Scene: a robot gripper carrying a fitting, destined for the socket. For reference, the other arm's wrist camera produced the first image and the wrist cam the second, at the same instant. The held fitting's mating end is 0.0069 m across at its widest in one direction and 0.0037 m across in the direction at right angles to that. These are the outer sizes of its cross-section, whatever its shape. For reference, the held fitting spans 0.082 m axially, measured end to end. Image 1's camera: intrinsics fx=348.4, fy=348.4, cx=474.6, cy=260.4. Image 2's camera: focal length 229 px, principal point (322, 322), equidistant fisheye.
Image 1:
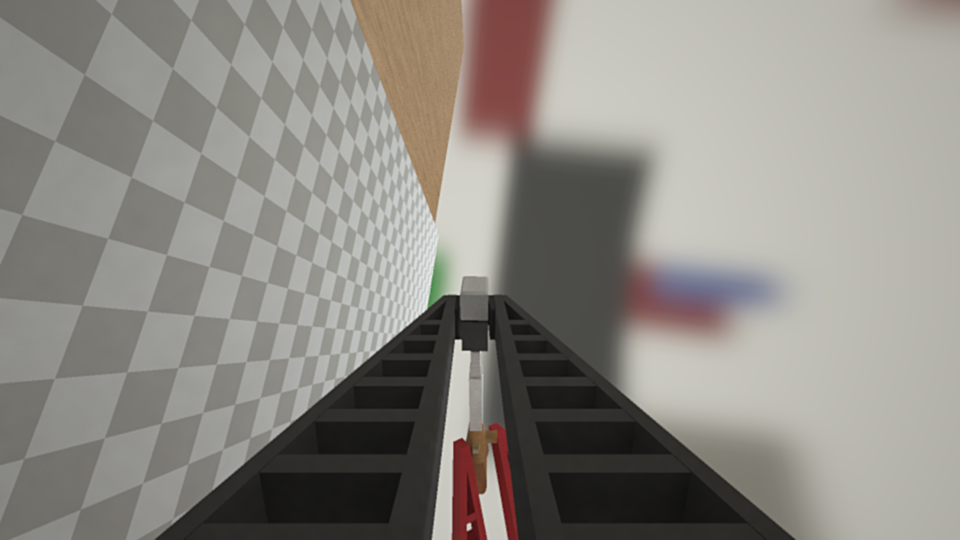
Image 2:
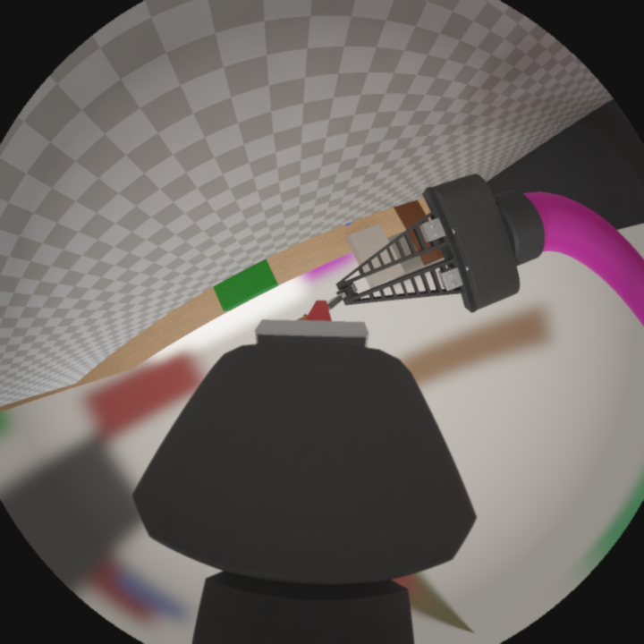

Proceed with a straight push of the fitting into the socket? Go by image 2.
Yes. It's lined up and straight, so push it straight in.
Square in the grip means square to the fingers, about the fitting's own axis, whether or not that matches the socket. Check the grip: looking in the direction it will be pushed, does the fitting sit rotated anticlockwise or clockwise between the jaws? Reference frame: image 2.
It sits rotated anticlockwise between the jaws.
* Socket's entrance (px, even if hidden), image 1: (475, 340)
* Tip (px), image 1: (475, 346)
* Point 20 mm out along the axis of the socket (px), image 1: (475, 382)
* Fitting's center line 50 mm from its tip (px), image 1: (476, 440)
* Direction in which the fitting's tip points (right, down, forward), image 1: [-0.01, -0.91, -0.42]
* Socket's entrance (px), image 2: (343, 294)
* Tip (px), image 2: (342, 295)
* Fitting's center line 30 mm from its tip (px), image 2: (329, 305)
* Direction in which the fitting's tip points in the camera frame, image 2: [0.42, -0.37, 0.83]
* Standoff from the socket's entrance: 2.5 mm
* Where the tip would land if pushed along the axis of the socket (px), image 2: (343, 294)
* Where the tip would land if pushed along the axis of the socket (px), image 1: (475, 340)
